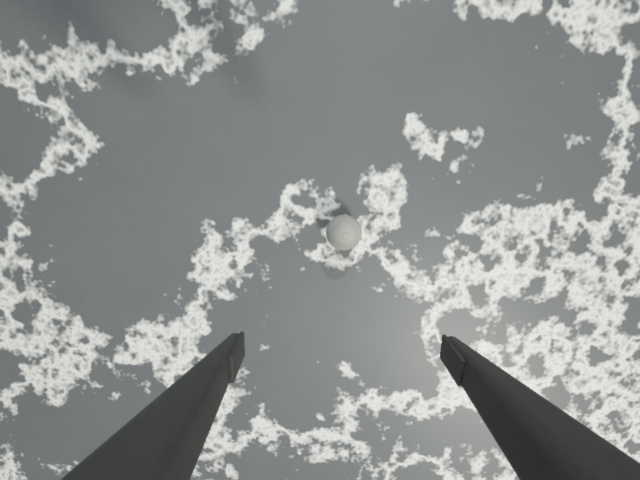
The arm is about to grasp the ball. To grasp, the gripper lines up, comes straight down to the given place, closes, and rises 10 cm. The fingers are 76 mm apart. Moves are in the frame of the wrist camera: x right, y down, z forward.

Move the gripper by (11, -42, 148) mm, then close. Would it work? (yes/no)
yes

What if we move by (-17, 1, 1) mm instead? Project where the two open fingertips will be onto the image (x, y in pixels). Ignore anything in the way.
(202, 344) and (396, 347)

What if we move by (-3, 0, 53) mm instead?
(261, 312) and (398, 314)
